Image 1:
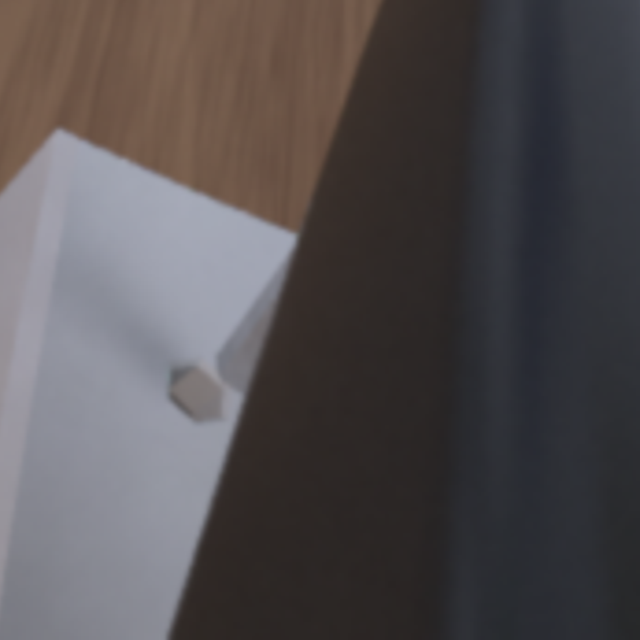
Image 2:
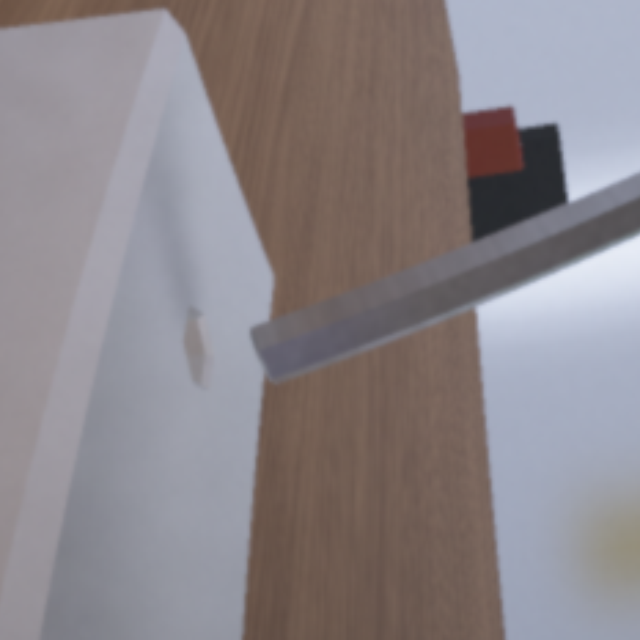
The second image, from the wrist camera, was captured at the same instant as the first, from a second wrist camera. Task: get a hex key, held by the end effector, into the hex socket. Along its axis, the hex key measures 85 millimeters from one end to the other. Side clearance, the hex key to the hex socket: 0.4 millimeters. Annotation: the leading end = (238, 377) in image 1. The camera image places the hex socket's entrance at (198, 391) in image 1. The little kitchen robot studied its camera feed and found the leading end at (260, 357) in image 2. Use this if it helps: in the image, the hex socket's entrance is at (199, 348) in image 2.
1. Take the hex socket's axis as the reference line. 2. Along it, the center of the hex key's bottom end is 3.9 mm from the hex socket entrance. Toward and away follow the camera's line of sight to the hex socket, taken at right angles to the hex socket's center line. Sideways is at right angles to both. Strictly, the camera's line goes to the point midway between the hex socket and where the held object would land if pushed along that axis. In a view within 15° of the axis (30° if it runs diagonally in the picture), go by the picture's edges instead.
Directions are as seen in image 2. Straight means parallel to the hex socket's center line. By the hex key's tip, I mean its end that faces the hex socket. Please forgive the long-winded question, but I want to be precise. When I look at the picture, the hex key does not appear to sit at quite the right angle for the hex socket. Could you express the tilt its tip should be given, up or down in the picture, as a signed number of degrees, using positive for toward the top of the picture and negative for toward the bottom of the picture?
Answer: +15.4°

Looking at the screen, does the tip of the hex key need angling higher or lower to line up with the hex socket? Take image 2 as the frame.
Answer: Higher

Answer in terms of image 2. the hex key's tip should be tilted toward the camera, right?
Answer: no

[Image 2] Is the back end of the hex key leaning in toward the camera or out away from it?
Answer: away

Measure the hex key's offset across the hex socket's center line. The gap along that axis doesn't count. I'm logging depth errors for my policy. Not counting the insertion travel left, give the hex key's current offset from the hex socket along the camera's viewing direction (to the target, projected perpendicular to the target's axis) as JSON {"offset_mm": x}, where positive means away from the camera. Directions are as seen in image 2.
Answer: {"offset_mm": 1}

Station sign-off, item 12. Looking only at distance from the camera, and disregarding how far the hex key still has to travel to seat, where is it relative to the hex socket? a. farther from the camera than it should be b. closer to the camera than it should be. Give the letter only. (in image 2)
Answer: a

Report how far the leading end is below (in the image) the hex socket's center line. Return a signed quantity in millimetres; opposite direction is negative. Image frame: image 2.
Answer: 1

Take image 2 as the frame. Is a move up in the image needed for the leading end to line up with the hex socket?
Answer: yes

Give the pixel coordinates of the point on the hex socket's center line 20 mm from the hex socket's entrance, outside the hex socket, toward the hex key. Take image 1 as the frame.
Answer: (351, 266)

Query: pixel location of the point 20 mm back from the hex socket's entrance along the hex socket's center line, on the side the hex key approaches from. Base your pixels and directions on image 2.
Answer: (504, 318)

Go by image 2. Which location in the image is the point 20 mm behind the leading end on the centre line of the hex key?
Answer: (539, 247)

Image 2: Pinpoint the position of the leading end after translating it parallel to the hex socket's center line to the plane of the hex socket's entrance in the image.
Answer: (203, 360)

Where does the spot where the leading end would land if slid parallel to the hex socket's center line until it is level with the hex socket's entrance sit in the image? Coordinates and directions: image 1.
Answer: (210, 398)

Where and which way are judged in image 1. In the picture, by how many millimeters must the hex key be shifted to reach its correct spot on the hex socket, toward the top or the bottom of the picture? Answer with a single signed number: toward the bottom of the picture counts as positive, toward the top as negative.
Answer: -1 mm

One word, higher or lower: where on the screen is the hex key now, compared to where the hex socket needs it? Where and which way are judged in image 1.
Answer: lower
